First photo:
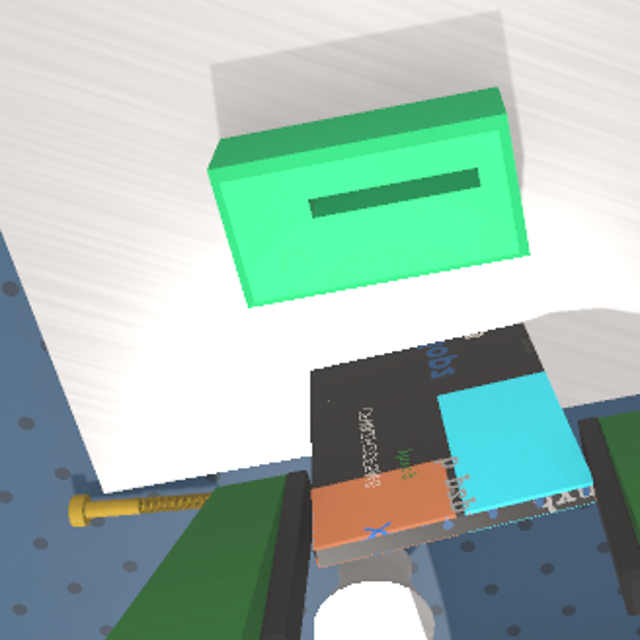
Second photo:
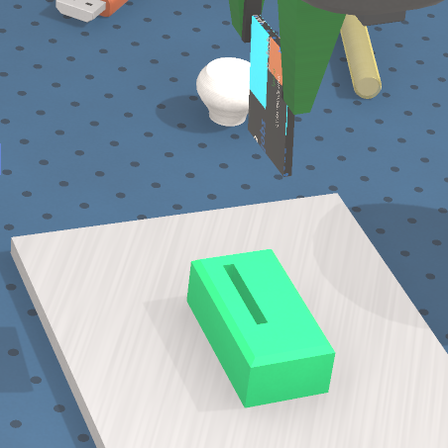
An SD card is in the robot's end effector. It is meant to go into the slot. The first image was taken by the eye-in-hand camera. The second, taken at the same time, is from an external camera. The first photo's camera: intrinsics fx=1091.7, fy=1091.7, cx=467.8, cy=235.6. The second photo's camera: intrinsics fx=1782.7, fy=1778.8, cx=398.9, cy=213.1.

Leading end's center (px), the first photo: (418, 353)
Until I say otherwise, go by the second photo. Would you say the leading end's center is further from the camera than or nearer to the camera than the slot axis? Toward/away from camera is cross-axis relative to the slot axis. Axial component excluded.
Further
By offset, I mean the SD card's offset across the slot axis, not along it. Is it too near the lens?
No
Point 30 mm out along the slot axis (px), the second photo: (258, 199)
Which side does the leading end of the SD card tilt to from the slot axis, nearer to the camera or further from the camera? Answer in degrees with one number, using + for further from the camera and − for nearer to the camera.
-3
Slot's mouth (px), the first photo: (394, 193)
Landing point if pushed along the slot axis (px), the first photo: (410, 204)
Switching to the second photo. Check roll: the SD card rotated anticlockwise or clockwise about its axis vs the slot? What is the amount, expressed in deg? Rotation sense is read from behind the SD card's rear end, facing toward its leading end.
0°
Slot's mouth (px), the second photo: (245, 293)
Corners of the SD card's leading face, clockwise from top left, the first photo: (309, 369), (522, 321), (525, 338), (313, 385)
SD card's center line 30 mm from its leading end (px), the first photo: (454, 512)
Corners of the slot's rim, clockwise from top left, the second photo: (222, 265), (233, 263), (268, 322), (256, 324)
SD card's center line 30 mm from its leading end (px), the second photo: (273, 43)
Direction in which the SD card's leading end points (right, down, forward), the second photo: [-0.08, 0.84, 0.53]
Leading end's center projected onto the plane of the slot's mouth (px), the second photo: (250, 287)
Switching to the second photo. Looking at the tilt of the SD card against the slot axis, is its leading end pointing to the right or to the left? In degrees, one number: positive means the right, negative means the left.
5
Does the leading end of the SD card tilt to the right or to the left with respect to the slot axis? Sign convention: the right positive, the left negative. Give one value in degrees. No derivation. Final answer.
5
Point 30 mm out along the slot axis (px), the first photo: (396, 287)
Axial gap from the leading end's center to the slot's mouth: 43 mm
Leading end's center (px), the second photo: (269, 152)
